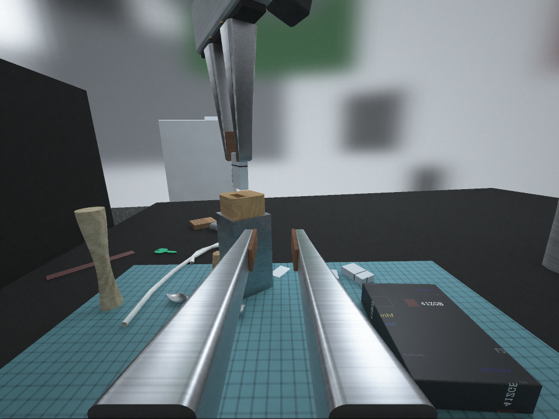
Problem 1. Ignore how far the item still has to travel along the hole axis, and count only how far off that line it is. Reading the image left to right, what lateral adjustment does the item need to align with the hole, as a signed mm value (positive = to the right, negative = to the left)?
-3.9 mm
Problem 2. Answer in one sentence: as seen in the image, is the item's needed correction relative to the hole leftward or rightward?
Its needed correction is leftward.
